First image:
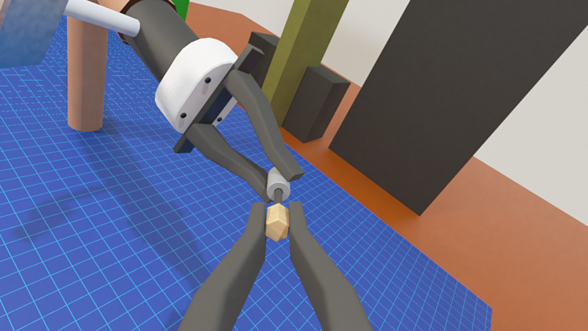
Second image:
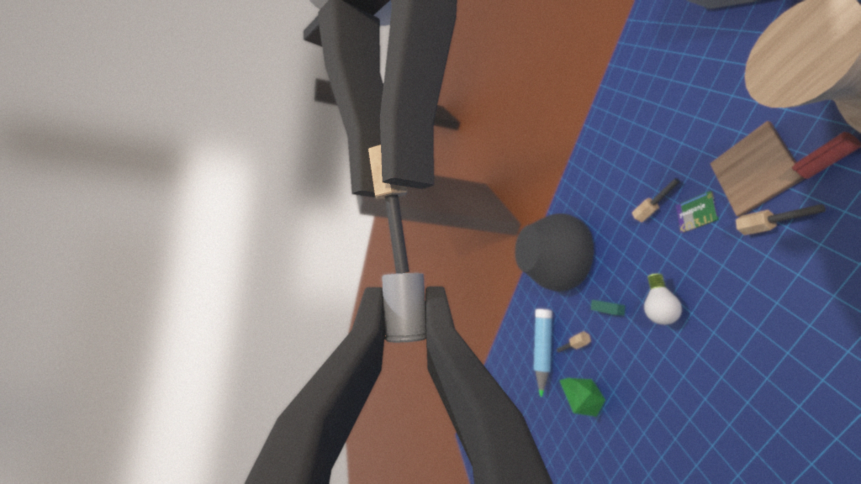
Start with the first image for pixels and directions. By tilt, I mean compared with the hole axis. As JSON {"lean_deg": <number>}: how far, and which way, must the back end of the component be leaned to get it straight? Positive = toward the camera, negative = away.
{"lean_deg": -7}
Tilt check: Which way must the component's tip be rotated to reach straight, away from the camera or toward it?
The tip must be rotated 7° toward the camera.
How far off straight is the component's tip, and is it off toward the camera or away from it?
7°, away from the camera
